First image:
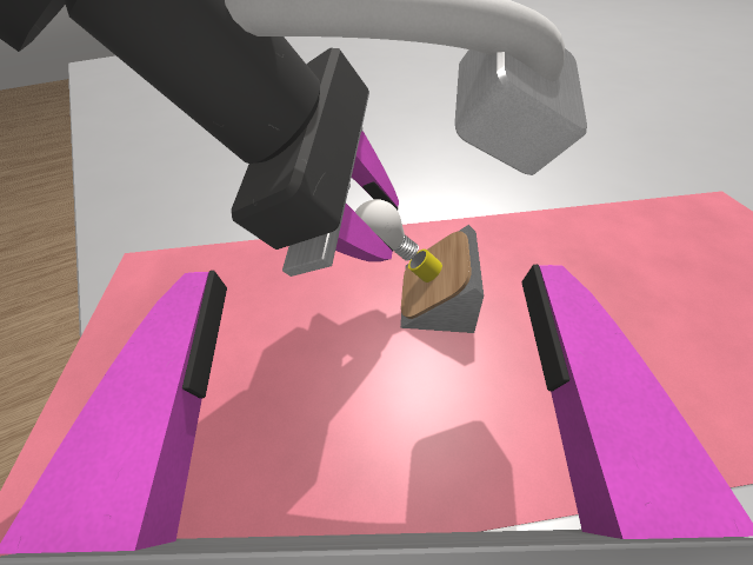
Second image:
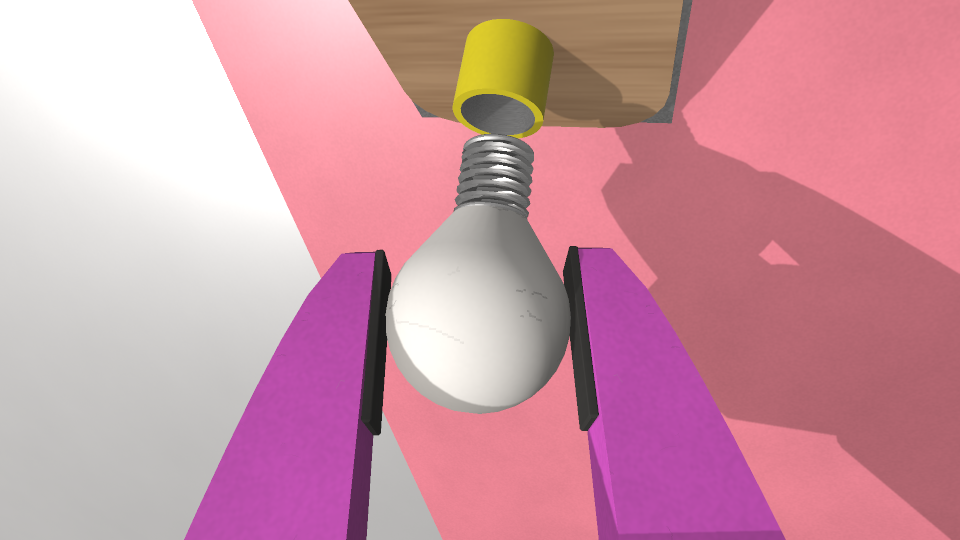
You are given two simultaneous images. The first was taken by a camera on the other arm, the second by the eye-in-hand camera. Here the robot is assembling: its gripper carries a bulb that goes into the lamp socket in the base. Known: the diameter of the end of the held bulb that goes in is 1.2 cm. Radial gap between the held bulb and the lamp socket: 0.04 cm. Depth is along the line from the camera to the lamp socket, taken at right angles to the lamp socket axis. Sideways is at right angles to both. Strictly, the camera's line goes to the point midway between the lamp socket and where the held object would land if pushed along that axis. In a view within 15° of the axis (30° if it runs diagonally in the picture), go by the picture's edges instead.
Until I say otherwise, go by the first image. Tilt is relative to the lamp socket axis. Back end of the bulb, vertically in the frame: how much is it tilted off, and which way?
2°, down
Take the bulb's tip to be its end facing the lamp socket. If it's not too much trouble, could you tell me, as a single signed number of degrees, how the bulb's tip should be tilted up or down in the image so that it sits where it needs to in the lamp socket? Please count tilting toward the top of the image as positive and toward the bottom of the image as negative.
-2°
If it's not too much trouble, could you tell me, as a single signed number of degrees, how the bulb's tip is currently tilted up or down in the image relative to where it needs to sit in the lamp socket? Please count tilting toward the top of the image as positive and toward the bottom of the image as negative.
+2°
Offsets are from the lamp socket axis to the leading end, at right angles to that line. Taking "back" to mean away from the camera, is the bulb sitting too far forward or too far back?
too far forward
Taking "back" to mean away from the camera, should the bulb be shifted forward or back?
back
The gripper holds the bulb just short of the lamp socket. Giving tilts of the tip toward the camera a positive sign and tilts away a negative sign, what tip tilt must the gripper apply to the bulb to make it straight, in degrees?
+2°
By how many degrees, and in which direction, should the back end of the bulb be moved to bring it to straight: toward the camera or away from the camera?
2°, away from the camera
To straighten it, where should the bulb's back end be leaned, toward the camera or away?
It should be leaned away from the camera.
